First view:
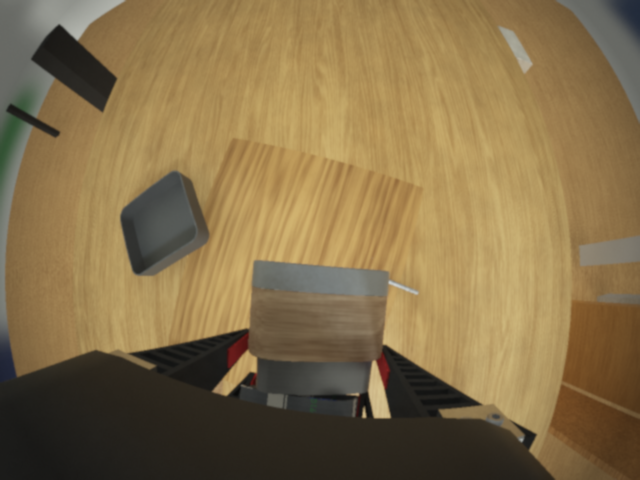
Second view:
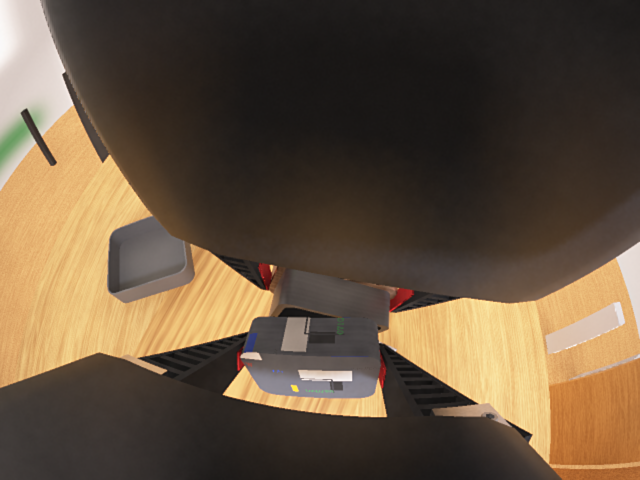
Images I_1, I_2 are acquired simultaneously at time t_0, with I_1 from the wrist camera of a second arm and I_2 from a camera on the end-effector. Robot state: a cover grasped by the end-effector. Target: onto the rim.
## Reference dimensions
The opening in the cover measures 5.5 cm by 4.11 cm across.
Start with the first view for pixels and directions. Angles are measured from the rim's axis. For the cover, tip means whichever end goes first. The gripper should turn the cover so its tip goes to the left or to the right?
So the tip goes to the left.

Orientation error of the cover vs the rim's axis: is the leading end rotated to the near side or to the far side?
Far side

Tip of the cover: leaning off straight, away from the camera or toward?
Away

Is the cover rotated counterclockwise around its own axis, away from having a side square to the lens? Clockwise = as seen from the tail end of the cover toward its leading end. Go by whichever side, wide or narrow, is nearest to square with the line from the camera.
Yes

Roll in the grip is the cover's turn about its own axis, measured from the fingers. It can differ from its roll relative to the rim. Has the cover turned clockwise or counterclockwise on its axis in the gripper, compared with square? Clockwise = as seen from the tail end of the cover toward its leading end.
Counterclockwise

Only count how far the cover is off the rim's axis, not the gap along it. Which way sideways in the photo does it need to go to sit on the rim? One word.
right

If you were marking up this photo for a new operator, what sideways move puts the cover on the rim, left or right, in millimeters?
Right, 3.1 mm

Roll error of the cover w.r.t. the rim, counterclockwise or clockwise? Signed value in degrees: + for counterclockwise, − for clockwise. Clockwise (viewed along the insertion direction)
27

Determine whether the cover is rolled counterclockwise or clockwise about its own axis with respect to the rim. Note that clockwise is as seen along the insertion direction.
Counterclockwise
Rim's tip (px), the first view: (310, 377)
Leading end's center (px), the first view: (303, 392)
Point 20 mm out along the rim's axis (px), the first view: (307, 409)
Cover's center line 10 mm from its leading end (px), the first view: (301, 410)
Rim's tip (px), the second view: (325, 326)
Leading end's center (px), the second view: (315, 345)
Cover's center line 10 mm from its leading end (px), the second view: (314, 362)
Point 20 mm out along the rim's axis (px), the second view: (319, 365)
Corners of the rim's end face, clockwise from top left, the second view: (280, 301), (394, 327), (355, 341), (266, 322)
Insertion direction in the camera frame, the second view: [0.13, -0.83, 0.54]
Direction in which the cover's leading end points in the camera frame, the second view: [0.07, -0.57, 0.82]
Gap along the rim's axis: 10.2 mm
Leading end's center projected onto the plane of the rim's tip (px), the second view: (318, 325)
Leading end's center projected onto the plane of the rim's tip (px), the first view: (304, 376)

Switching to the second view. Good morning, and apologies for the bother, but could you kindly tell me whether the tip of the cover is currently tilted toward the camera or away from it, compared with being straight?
Away

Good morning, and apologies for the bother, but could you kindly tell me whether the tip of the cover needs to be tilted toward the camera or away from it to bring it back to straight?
Toward
